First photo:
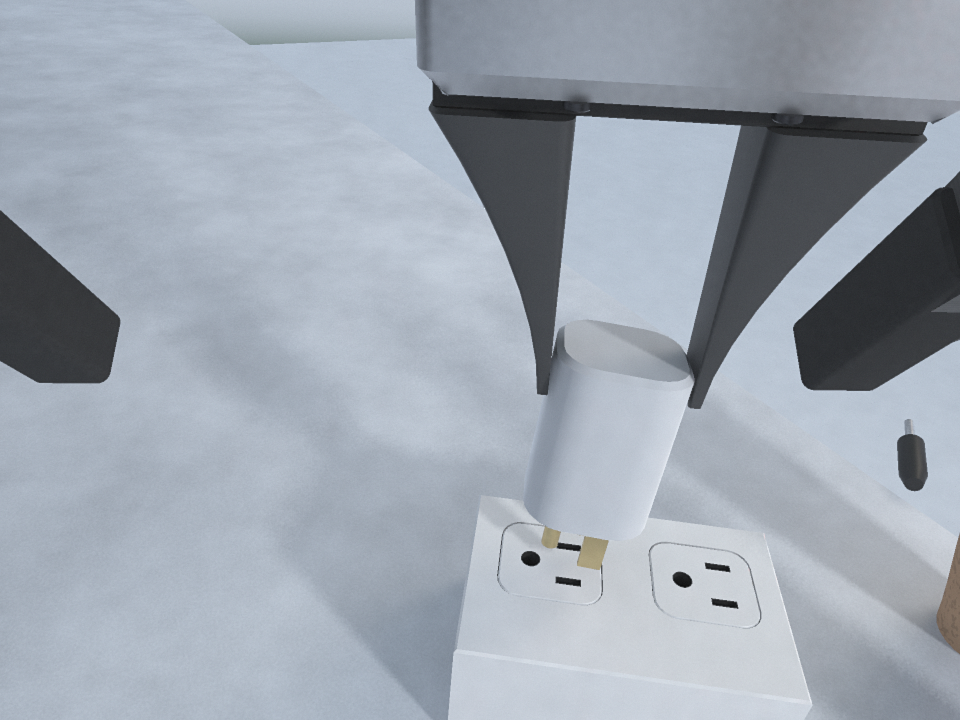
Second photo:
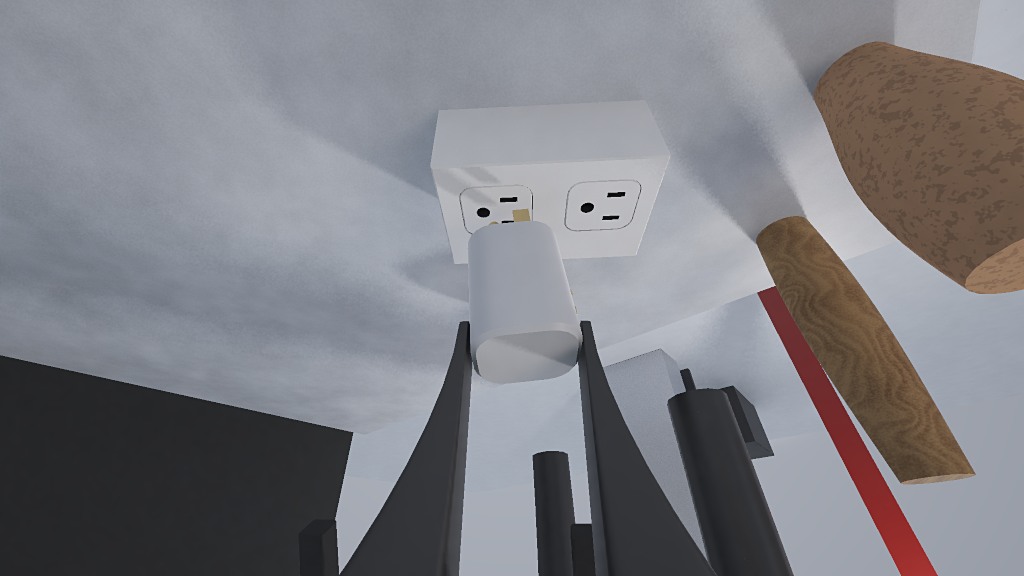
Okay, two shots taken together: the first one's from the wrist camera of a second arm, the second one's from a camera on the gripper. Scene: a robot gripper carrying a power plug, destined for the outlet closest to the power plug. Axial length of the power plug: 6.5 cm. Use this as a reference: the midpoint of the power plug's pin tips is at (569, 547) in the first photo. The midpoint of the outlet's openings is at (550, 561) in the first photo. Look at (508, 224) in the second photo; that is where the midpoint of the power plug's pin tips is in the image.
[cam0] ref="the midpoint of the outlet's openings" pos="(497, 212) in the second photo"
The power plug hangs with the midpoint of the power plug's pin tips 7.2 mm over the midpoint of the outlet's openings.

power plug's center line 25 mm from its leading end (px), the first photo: (589, 478)
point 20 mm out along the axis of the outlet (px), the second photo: (497, 247)
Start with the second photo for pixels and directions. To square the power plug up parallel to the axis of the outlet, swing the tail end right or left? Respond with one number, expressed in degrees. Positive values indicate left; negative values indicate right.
+4
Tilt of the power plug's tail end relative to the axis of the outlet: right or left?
right
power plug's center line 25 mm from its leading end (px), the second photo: (514, 266)
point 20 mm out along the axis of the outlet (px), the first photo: (559, 512)
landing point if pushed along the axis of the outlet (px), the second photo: (507, 212)
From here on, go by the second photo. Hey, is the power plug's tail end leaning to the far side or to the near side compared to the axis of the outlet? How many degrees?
6° to the near side
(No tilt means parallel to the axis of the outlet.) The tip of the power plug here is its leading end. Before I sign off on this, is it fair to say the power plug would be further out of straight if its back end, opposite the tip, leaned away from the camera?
No
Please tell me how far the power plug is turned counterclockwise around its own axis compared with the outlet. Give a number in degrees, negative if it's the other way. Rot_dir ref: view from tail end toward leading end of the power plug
0
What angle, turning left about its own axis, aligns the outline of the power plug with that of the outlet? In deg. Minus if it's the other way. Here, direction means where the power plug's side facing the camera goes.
0
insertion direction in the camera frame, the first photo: [-0.07, 0.82, 0.56]
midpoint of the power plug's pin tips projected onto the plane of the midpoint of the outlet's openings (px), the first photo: (566, 564)
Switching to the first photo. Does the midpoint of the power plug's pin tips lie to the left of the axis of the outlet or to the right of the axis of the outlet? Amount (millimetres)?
4.4 mm right
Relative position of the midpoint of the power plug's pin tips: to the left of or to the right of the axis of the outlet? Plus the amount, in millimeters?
4.4 mm right
